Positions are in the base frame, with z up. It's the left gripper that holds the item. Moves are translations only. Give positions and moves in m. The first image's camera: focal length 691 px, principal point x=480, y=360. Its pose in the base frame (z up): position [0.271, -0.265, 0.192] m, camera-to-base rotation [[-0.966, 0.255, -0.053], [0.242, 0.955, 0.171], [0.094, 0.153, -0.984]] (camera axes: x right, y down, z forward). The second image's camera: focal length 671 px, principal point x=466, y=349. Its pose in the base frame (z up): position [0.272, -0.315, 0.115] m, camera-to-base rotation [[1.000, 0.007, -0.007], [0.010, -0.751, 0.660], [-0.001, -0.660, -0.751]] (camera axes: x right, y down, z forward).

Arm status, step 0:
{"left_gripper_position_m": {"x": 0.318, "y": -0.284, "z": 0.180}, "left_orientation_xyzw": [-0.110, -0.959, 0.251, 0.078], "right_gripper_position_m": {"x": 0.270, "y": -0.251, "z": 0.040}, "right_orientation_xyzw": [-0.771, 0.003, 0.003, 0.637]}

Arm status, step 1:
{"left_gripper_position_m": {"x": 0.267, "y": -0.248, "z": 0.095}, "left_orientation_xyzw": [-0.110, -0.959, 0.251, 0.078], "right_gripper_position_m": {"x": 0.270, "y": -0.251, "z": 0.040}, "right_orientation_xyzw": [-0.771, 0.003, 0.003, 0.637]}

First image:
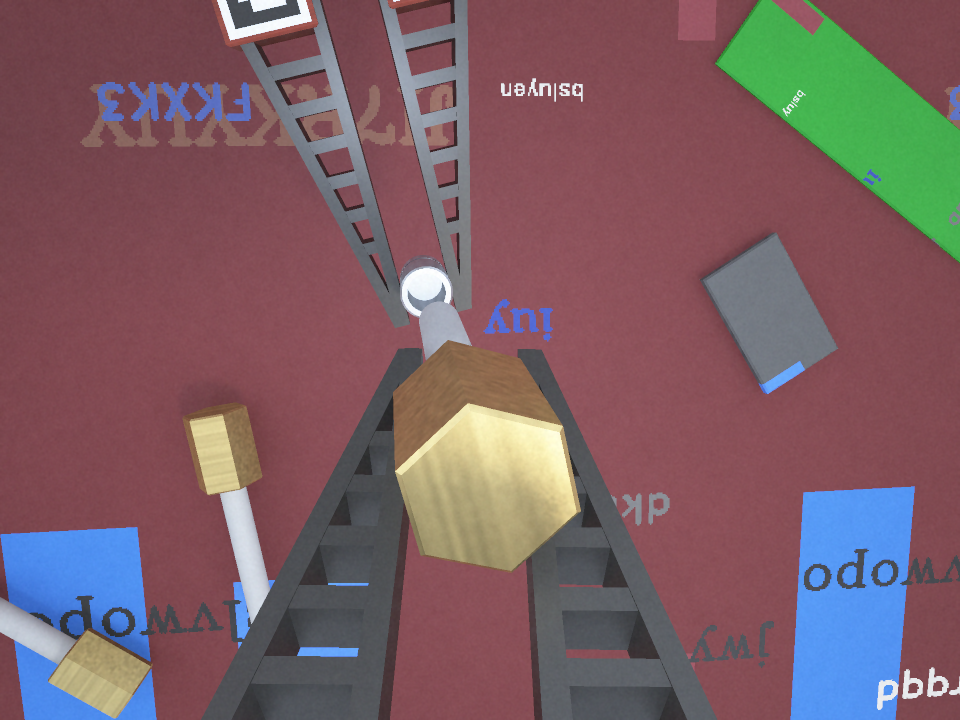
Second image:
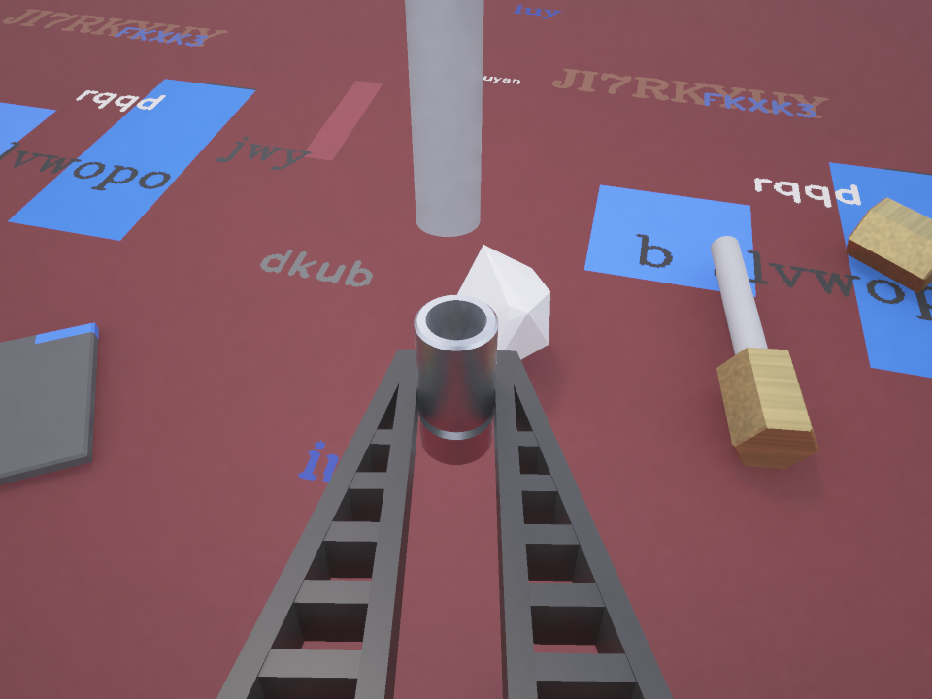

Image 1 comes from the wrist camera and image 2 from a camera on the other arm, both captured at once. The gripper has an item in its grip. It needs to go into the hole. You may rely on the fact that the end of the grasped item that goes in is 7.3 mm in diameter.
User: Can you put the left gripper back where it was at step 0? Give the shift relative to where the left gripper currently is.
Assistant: {"x": 0.051, "y": -0.036, "z": 0.085}

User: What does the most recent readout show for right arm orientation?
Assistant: [-0.771, 0.003, 0.003, 0.637]

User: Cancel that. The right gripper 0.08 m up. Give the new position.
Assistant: {"x": 0.270, "y": -0.251, "z": 0.120}
